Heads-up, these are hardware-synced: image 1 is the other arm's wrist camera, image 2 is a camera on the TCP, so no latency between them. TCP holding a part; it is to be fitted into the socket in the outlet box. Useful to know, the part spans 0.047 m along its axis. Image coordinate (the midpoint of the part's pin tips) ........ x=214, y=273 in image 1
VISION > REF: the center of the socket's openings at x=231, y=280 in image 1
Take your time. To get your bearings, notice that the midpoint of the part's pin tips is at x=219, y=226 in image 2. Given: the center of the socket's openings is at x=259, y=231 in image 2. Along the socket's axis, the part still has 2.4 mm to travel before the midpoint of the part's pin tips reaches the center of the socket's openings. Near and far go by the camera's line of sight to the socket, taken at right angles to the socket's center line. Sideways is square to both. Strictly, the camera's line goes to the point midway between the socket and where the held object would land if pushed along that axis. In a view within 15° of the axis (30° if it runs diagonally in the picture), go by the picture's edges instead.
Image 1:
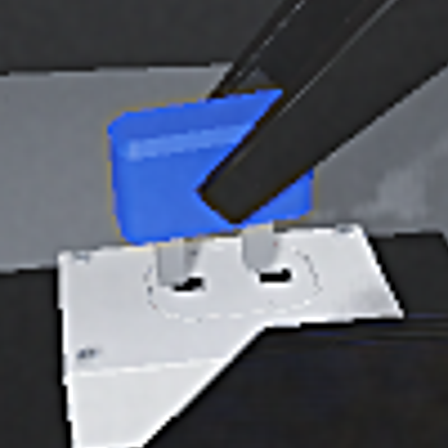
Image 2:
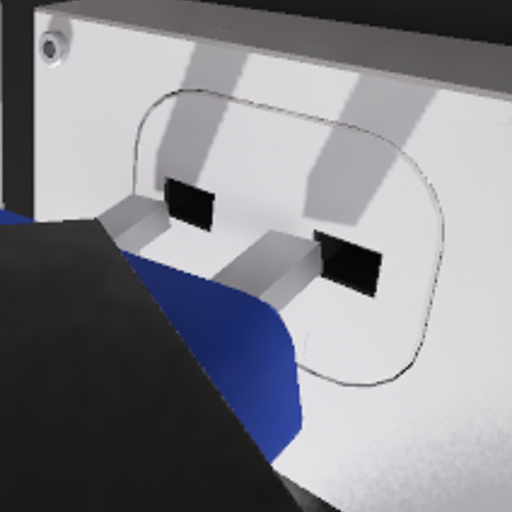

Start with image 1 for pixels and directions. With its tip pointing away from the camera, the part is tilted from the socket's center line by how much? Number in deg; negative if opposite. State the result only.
+10
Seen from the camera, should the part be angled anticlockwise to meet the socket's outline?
No
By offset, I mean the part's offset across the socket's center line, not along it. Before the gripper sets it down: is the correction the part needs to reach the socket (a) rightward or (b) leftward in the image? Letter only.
a
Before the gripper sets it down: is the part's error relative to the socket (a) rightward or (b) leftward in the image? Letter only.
b
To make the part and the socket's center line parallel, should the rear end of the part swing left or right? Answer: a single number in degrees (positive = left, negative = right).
+1
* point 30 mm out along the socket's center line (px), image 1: x=228, y=171
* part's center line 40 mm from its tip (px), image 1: x=211, y=139
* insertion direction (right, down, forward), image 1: [0.02, 0.83, 0.55]
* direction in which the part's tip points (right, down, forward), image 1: [-0.01, 0.72, 0.69]
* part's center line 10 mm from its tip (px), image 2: x=171, y=263
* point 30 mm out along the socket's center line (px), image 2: x=100, y=318
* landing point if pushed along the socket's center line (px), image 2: x=230, y=221
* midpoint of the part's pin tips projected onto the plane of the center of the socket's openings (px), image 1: x=214, y=282
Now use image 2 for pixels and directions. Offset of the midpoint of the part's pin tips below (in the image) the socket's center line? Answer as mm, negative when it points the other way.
-3
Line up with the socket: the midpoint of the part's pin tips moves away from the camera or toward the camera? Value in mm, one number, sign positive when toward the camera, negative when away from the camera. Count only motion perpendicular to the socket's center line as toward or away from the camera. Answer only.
+3
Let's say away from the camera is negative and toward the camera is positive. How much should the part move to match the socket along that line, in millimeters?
+3 mm
